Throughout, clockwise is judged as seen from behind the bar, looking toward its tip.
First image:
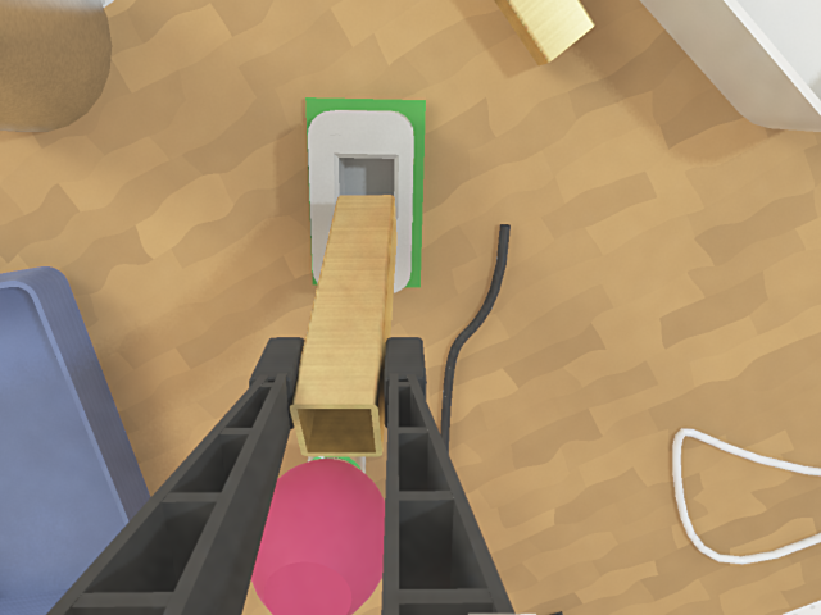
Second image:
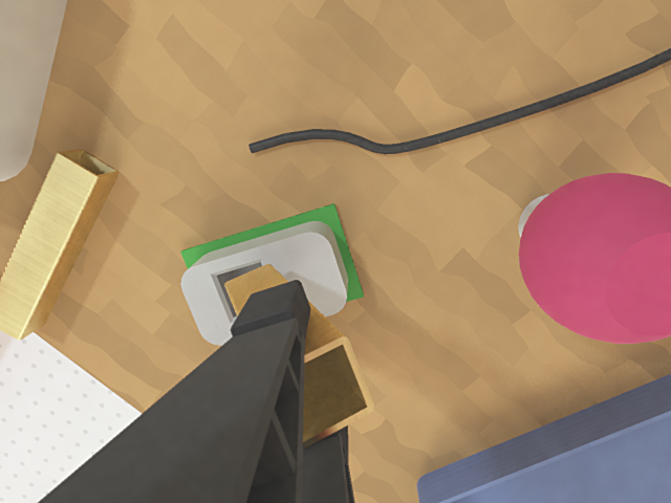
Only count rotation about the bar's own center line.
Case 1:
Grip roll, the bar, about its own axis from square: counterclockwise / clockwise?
Counterclockwise

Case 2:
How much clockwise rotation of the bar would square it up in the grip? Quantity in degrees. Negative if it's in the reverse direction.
2.3
